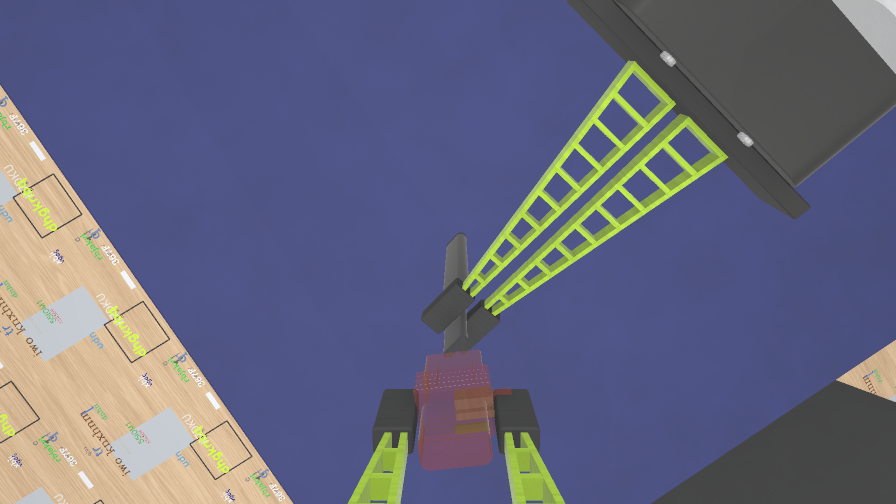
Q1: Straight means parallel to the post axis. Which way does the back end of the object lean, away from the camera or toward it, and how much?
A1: Toward the camera, 4.0 degrees.

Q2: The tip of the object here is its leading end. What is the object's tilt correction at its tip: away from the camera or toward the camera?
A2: The tip needs 4.0° toward the camera.

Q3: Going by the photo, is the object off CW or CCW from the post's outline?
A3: It's off 41.4° CW.

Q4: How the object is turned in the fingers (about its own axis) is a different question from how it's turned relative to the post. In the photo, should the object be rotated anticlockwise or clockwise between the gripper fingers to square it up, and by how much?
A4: It should be rotated 6.6° clockwise between the fingers.
